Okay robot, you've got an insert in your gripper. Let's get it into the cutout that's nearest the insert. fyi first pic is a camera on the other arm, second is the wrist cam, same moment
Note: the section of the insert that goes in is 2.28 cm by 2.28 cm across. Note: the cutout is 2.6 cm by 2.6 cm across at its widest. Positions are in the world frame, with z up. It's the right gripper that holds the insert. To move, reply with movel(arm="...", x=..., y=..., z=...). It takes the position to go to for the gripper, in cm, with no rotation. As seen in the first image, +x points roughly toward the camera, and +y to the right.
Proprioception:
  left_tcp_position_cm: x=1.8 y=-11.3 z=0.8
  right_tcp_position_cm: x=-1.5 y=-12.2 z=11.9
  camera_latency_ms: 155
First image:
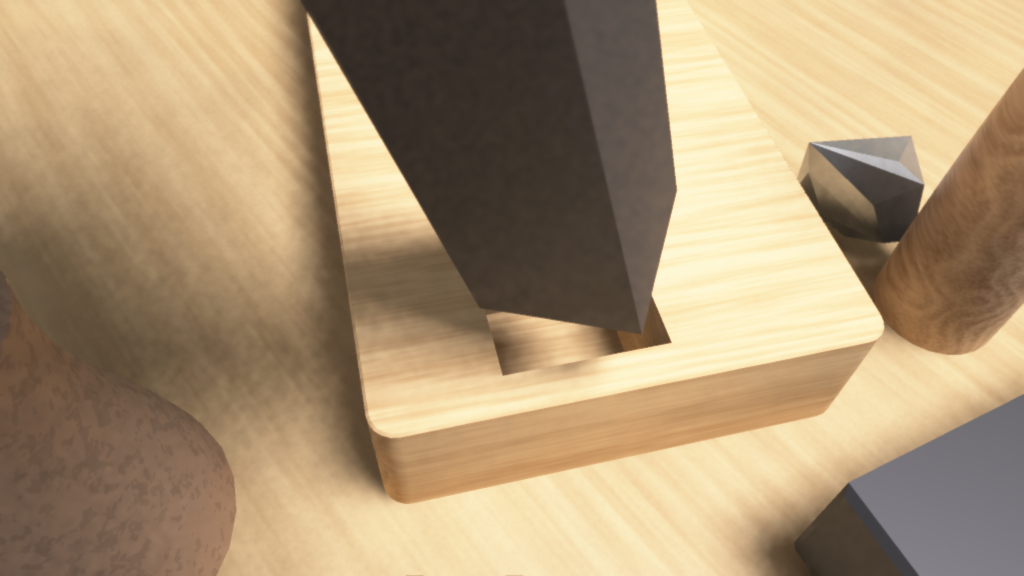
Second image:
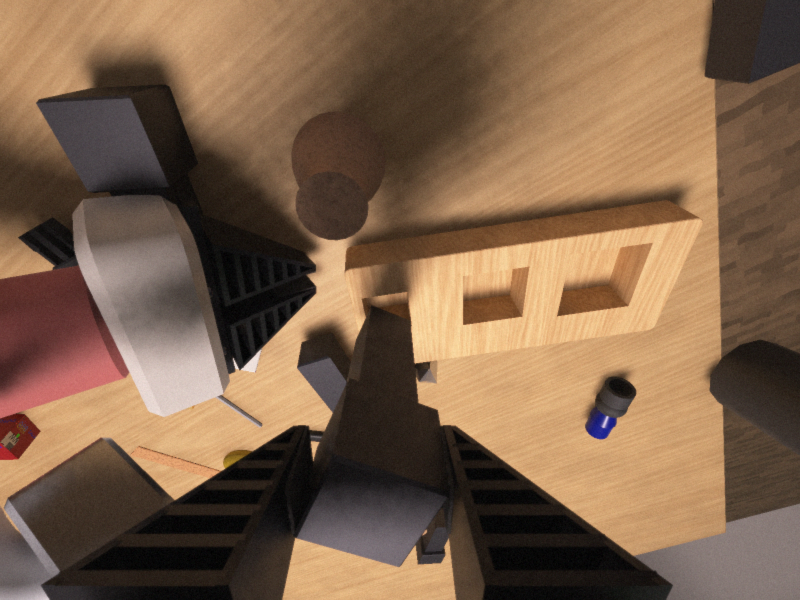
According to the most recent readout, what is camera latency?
155 ms

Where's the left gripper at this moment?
x=1.8 y=-11.3 z=0.8

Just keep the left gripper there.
movel(arm="left", x=1.8, y=-11.3, z=0.8)

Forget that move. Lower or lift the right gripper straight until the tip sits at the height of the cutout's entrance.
movel(arm="right", x=-1.5, y=-12.2, z=10.6)
